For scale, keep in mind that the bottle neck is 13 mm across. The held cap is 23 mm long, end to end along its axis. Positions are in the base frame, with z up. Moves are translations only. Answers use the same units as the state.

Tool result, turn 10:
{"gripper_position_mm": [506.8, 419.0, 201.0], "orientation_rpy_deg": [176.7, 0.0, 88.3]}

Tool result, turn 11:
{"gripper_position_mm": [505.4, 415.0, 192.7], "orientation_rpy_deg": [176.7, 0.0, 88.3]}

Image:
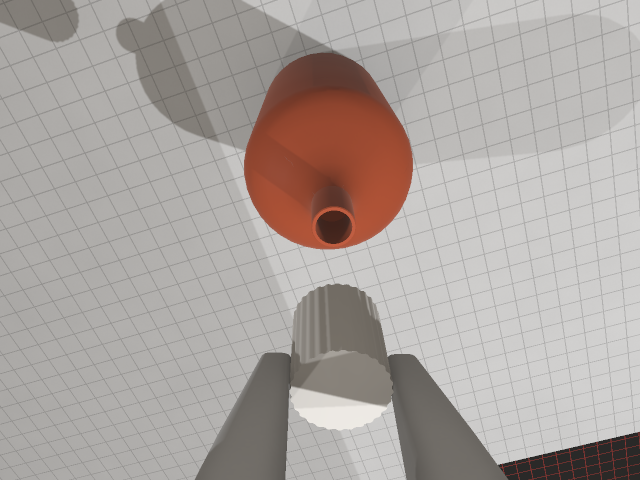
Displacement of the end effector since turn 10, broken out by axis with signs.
[-1.4, -4.0, -8.3]
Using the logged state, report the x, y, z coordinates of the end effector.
[505.4, 415.0, 192.7]
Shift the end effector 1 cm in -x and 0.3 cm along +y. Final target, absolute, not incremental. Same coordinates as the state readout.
[495.4, 418.0, 192.7]
